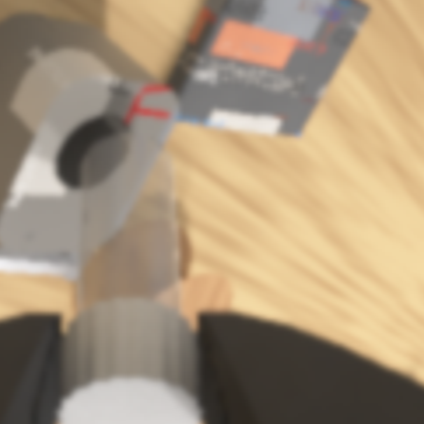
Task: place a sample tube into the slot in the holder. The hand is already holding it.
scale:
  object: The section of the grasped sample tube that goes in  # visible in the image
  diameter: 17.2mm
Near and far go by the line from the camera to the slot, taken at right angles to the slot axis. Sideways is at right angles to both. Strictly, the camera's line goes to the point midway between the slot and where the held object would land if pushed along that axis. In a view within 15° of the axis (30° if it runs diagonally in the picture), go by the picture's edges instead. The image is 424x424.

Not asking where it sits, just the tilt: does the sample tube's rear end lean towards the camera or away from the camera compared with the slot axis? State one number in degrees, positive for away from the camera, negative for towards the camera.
-19
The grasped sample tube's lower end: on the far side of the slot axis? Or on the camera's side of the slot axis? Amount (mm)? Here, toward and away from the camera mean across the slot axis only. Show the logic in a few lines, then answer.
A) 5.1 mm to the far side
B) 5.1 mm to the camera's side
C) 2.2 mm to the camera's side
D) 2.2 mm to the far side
Leading end at (127, 164), slot at (93, 152)
Gap along the axis ≈ 6.3 mm
Pushed straight in, it lands at (110, 147)
Its miss has a component of 7.4 px away from the camera
Scale that way ≈ 3.35 px/mm
Offset = 7.4 / 3.35 = 2.2 mm
=> D
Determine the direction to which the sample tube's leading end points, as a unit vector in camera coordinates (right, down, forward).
[-0.01, -0.75, 0.66]
